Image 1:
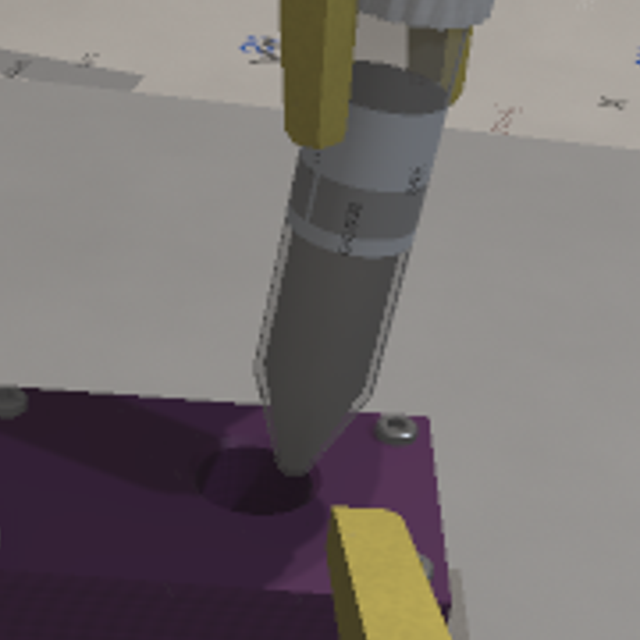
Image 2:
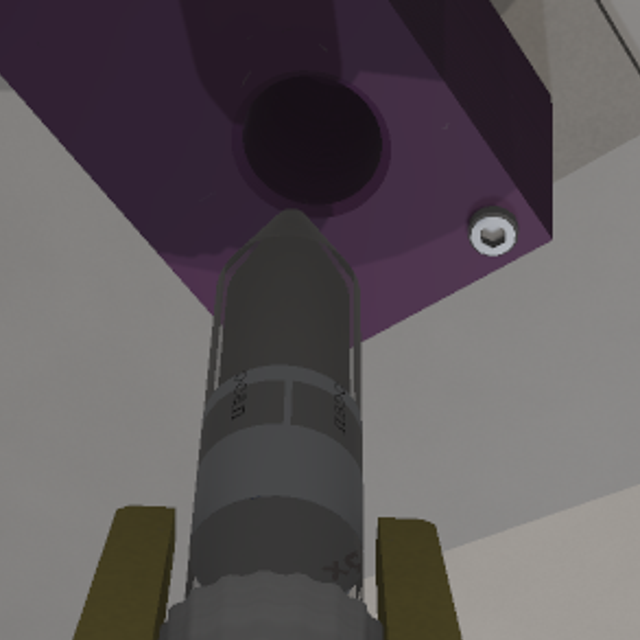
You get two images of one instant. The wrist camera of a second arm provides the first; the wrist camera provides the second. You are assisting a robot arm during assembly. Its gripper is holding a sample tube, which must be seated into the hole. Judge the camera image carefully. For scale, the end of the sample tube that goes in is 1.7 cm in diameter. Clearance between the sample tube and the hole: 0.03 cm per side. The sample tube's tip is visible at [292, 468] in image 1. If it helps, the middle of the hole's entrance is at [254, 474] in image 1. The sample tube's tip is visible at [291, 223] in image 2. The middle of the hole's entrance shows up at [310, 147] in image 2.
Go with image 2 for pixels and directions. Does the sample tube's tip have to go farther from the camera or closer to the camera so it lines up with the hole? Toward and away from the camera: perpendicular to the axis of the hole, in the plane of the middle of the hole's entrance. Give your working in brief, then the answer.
Image 2: leading end at [291, 223], hole at [310, 147]
Image 1: leading end at [292, 468], hole at [254, 474]
Let g be the gap along the axis, d the offset away from image 2's camera, and s the offset to the right in image 2
s ≈ -0.1 mm
In image 2 it looks 9.5 mm out along the axis: 0.48 g + 0.88 d = 9.5
In image 1 it looks 1.3 mm out along the axis: 0.81 g - 0.42 d + 0.41 s = 1.3
Solving: g = 5.7 mm, d = 7.7 mm
So: Closer
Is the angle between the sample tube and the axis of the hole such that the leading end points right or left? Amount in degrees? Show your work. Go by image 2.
Leading end at [291, 223]
50 mm back along its center line: [279, 503]
If it were straight, that would be at [229, 485]
The difference has a component of 53.1 px right
At about 9.97 px/mm, that's 53.1 / 9.97 = 5.3 mm
Its tail end leans asin(5.3 / 50) = 6° that way, so its leading end points left
So: Left, 6°
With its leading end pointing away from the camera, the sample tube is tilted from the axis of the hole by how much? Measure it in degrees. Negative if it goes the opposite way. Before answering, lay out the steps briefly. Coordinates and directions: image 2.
If it were straight, the sample tube would be seen about 32° from end-on
It's seen about 34° from end-on
Its tail end leans 34 - 32 = 2° farther from the camera, so its leading end points closer to the camera
So: -2
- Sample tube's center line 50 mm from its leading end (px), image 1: [369, 144]
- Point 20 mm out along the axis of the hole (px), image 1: [267, 360]
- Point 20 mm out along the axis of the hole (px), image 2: [290, 232]
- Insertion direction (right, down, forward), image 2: [0.09, -0.68, 0.73]
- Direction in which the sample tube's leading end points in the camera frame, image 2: [-0.01, -0.72, 0.70]
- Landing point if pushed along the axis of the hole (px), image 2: [297, 200]
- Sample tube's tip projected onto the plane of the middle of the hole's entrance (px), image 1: [288, 500]
